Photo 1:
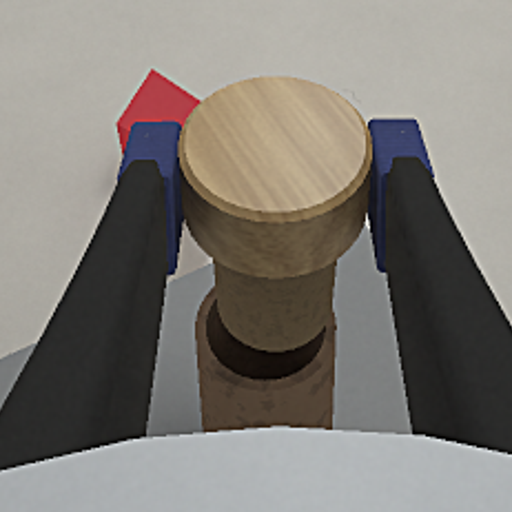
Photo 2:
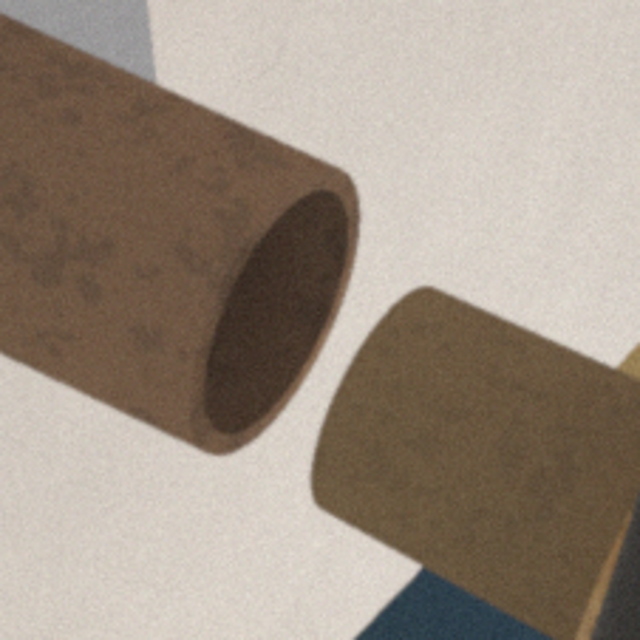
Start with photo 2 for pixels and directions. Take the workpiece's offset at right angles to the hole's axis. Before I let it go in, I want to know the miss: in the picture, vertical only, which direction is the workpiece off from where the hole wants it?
Down
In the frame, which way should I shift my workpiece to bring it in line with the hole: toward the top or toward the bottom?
top
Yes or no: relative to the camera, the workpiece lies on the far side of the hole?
No
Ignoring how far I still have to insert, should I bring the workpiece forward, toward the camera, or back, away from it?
I should bring it back.
